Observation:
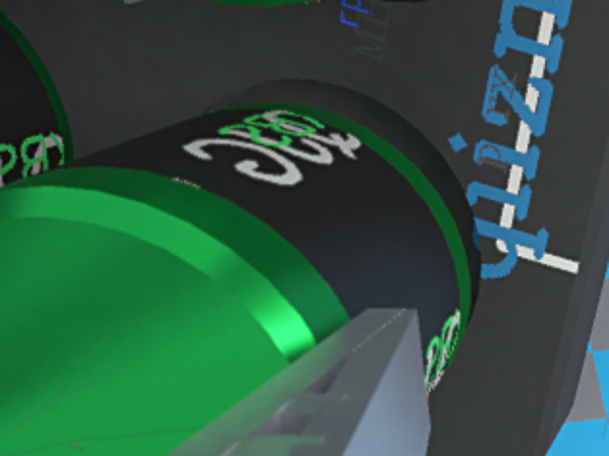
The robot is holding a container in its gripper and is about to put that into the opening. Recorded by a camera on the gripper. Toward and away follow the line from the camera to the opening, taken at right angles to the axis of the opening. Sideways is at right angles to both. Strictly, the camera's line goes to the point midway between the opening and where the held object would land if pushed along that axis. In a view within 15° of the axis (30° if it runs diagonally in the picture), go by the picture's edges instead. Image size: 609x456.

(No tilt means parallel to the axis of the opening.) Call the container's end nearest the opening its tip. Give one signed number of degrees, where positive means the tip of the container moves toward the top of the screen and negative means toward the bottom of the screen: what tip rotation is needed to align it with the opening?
-3
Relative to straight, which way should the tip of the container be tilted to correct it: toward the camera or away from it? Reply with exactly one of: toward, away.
toward
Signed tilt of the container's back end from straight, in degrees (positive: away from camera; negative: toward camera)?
-2°
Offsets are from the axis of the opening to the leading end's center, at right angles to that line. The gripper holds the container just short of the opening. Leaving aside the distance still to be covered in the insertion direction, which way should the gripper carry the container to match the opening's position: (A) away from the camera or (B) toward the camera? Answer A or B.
A
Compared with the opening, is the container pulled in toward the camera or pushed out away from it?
Pulled in
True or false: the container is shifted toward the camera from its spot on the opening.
True
